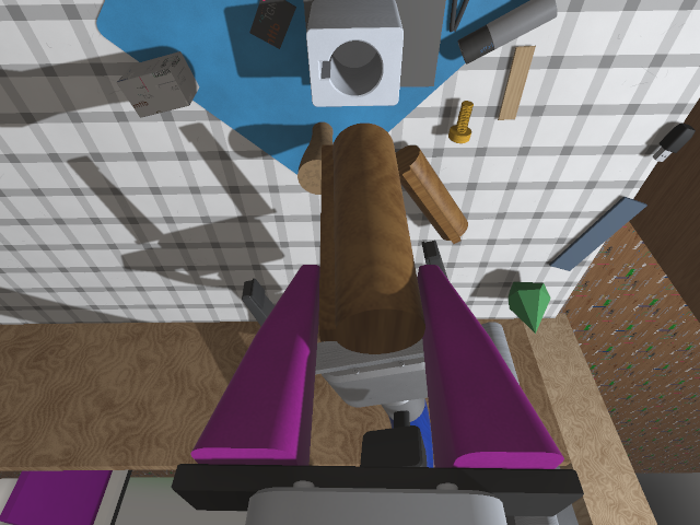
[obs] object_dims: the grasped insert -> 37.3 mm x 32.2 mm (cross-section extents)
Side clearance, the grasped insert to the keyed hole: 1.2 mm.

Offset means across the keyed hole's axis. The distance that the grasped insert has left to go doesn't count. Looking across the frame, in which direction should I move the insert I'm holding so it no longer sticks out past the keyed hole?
To the left.
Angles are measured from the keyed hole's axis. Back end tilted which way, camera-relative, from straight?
Away from the camera.
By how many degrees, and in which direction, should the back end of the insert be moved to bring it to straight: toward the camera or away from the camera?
3°, toward the camera
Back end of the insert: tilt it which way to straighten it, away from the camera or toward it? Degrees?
Toward the camera, 3°
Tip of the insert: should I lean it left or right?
Right.
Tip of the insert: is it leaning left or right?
Left.
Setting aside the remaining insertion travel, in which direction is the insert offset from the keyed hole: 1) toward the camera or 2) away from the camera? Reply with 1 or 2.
2
